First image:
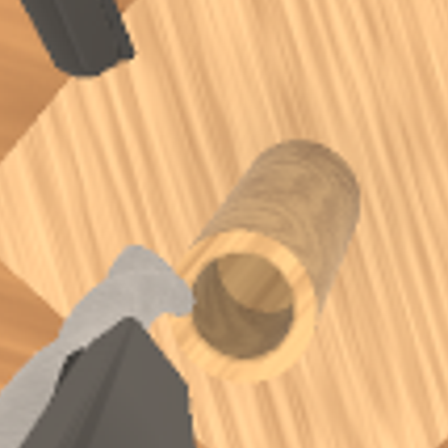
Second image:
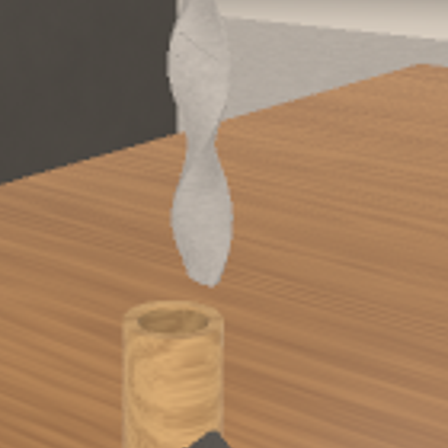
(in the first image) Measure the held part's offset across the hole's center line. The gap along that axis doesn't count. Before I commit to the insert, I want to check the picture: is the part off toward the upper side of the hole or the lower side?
It's off toward the upper side in the picture.
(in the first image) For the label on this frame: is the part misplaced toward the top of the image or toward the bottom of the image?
Top
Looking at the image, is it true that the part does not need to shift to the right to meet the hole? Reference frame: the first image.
No
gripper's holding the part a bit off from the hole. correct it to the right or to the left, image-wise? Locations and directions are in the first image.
to the right
